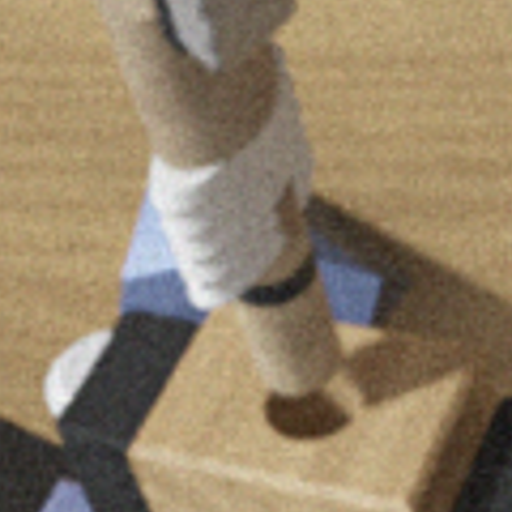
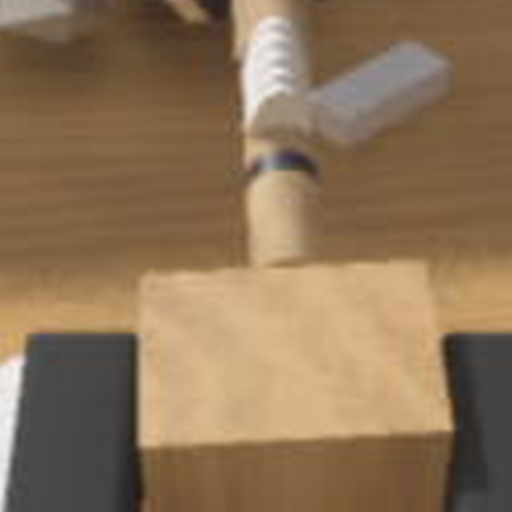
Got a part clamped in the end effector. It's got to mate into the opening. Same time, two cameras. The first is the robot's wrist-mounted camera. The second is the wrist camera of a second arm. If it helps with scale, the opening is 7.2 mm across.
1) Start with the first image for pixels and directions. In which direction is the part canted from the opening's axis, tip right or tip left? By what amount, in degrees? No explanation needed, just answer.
1.1 degrees right
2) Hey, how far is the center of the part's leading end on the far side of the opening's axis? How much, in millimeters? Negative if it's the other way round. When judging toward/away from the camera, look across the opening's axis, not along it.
0.0
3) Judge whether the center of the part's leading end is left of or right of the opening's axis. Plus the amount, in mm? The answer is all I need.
0.0 mm
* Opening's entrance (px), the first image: [313, 401]
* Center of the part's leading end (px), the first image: [302, 362]
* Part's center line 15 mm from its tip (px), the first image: [253, 218]
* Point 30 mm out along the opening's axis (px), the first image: [216, 84]
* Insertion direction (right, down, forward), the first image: [0.13, 0.66, 0.74]
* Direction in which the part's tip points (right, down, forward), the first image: [0.13, 0.62, 0.77]
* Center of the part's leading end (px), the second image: [289, 280]
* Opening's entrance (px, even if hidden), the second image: [292, 321]
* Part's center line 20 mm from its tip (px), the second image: [277, 107]
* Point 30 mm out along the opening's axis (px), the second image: [272, 72]
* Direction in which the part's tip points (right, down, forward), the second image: [0.05, 0.75, -0.66]
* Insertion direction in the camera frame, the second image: [0.06, 0.71, -0.70]
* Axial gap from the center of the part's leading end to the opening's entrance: 4.4 mm
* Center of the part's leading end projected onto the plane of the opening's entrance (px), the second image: [292, 321]
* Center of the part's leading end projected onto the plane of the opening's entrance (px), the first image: [314, 400]
